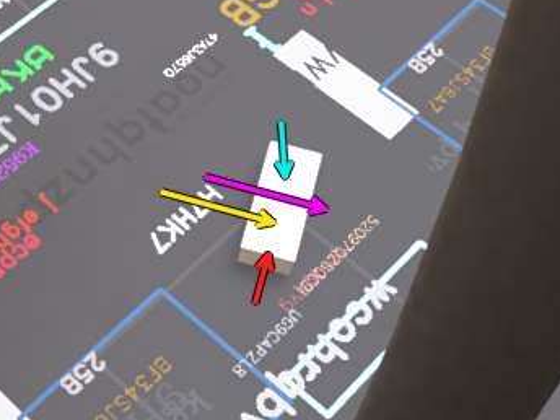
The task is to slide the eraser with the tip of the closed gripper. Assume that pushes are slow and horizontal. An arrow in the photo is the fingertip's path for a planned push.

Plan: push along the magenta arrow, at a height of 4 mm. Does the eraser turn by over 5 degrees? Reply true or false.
true
